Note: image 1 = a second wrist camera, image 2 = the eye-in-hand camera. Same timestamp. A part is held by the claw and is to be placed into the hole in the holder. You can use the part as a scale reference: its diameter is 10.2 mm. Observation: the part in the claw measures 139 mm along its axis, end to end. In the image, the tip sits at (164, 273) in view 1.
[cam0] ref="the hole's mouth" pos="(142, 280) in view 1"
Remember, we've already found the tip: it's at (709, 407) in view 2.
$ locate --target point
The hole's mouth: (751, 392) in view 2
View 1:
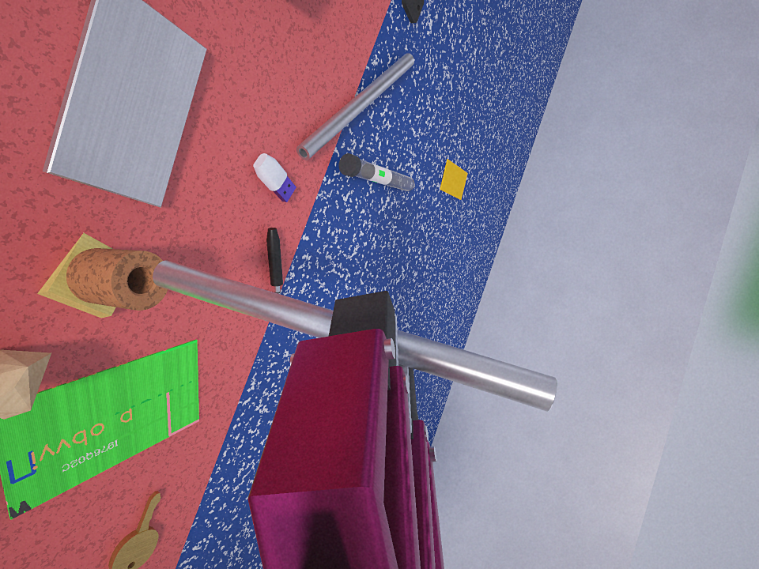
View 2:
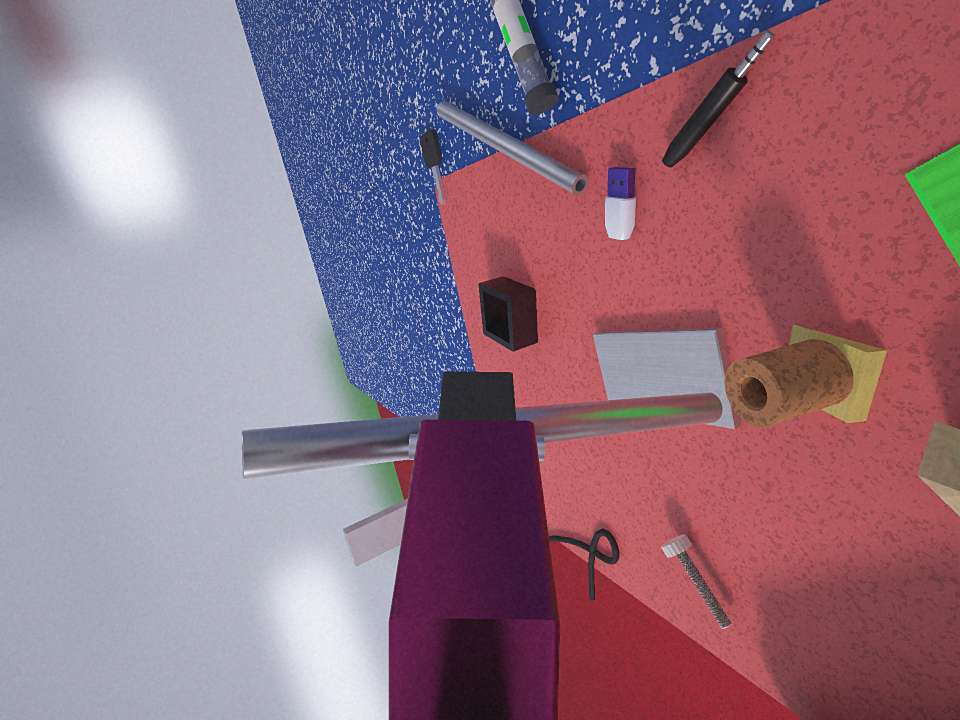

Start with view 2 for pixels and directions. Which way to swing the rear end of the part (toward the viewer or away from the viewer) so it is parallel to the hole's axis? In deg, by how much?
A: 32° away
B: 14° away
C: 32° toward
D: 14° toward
B
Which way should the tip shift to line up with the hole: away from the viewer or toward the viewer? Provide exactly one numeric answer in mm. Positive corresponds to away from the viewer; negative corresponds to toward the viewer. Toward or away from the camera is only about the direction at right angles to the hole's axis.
-4
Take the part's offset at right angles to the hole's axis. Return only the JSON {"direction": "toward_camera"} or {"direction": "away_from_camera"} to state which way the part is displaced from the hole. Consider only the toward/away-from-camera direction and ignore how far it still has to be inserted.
{"direction": "away_from_camera"}
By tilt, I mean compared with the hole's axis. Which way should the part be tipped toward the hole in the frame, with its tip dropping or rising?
rising
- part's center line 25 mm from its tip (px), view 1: (220, 291)
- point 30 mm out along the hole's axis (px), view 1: (196, 286)
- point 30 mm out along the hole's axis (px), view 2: (675, 416)
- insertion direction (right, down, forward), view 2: [0.94, -0.23, 0.25]
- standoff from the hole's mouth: 14 mm
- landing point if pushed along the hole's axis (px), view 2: (744, 396)
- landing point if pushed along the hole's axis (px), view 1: (139, 271)
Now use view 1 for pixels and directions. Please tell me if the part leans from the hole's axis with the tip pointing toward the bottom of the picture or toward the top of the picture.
up
